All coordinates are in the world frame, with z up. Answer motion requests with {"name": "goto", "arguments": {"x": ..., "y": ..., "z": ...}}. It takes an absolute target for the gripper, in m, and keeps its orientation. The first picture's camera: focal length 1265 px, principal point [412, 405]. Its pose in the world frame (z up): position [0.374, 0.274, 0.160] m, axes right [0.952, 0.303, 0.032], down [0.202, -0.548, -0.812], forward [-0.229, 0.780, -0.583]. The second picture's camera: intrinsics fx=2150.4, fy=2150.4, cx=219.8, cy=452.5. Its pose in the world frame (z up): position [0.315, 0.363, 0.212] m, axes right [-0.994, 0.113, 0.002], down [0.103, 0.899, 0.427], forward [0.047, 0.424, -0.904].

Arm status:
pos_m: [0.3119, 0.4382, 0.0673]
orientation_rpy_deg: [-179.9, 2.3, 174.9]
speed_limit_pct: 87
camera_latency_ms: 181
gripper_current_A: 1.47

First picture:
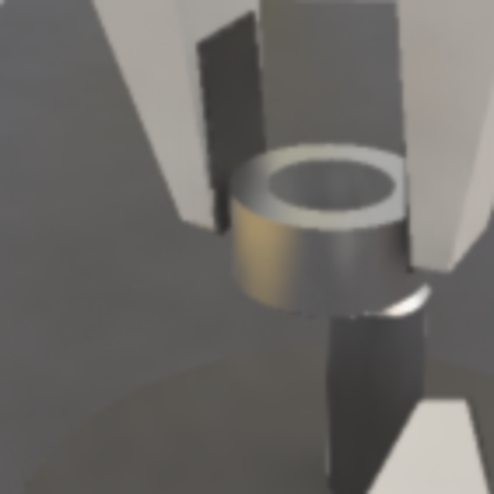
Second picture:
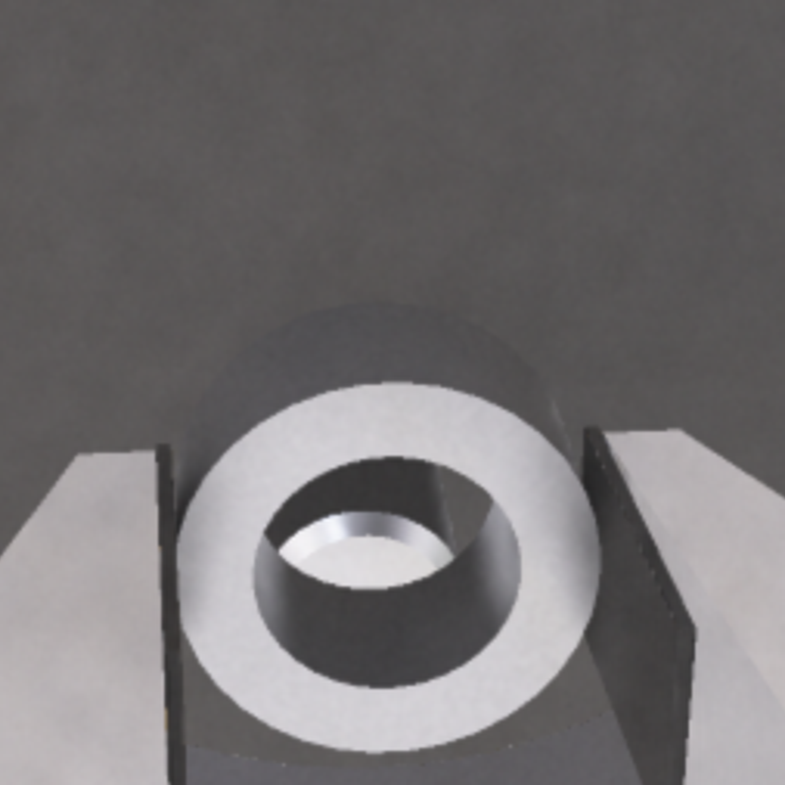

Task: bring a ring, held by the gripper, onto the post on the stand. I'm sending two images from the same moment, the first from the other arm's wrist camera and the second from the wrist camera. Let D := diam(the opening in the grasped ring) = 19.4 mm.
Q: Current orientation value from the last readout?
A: [-179.9, 2.3, 174.9]

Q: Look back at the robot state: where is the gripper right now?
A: [0.3119, 0.4382, 0.0673]

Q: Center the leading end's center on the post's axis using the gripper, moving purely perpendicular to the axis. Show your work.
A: Now at [0.3119, 0.4382, 0.0673]
Move by [0.0016, 0.0182, 0.0000]
x: 0.3119 + 0.0016 = 0.3135
y: 0.4382 + 0.0182 = 0.4564
z: 0.0673 + 0.0000 = 0.0673
So: {"name": "goto", "arguments": {"x": 0.3135, "y": 0.4564, "z": 0.0673}}
